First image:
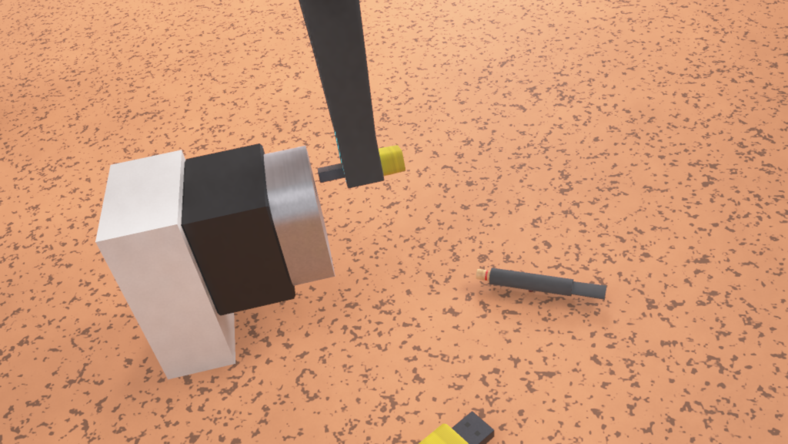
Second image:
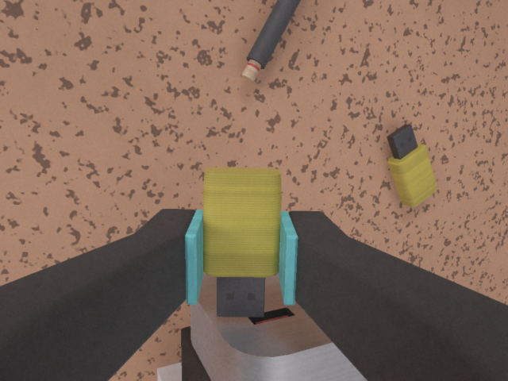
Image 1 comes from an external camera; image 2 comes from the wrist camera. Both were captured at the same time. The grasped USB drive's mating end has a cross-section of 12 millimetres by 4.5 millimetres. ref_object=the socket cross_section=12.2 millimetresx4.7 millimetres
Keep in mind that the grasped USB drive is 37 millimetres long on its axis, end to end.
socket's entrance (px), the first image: [315, 187]
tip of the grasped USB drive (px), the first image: [318, 175]
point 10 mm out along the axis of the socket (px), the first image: [338, 182]
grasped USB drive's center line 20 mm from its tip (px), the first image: [363, 165]
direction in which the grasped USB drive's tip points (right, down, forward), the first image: [-0.97, 0.22, -0.07]
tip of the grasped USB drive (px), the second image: [240, 313]
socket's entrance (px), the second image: [271, 315]
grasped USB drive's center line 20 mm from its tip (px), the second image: [241, 239]
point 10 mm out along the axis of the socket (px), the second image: [272, 280]
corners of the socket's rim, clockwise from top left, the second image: [246, 316], [286, 307], [295, 315], [254, 324]
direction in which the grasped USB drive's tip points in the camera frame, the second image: [-0.02, 0.98, 0.21]
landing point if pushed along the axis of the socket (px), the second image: [240, 321]
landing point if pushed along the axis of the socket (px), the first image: [313, 176]
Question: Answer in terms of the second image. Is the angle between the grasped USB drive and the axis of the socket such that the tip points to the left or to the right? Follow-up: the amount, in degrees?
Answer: 0°
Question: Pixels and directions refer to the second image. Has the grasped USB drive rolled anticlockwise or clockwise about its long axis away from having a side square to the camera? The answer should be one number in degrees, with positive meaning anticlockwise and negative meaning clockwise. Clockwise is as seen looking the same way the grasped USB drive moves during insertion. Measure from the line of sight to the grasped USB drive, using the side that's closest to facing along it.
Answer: 0
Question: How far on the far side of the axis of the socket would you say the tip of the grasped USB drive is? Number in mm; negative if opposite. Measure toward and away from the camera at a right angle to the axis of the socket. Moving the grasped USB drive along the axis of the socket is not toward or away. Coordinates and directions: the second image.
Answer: -3.4
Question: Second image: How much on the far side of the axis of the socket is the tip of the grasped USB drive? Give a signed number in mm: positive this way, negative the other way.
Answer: -3.4
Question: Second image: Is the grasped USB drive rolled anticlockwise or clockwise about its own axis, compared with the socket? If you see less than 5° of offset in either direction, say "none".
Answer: clockwise
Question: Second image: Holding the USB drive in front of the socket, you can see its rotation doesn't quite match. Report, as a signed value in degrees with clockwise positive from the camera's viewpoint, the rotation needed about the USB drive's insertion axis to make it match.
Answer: -24 degrees
